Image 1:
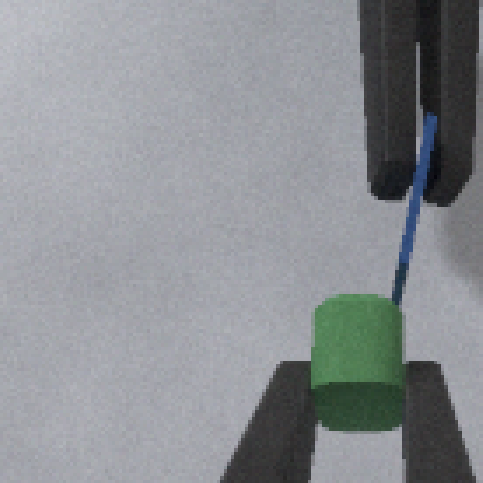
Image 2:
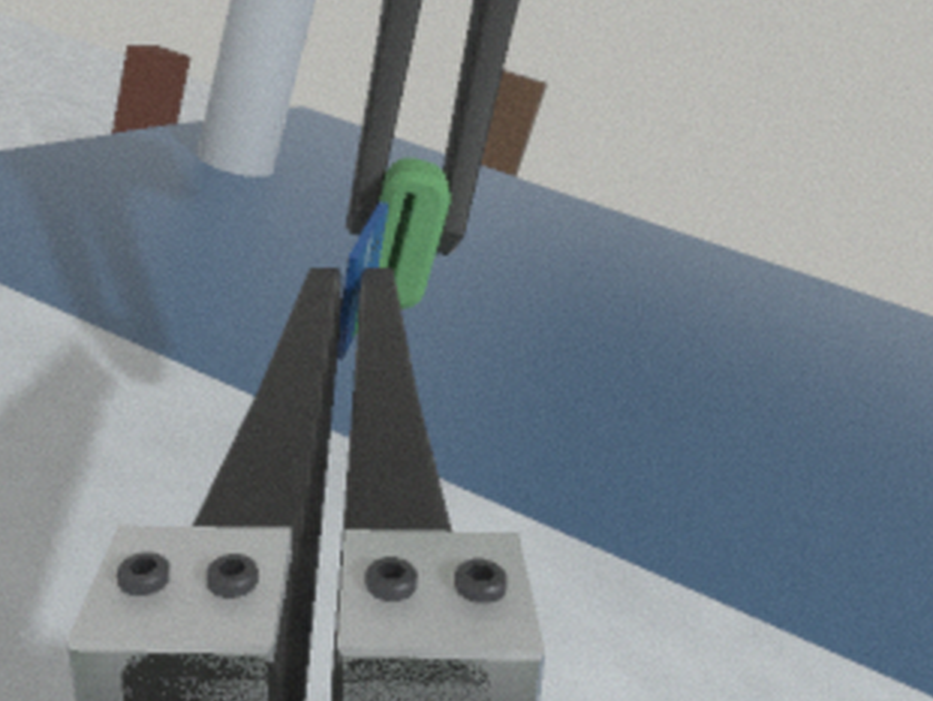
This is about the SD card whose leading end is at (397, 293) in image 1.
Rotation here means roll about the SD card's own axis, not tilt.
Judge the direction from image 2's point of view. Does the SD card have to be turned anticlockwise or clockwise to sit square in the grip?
anticlockwise
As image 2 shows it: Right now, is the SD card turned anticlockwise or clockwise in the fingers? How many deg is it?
8° clockwise
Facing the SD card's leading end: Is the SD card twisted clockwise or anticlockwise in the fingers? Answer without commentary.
anticlockwise
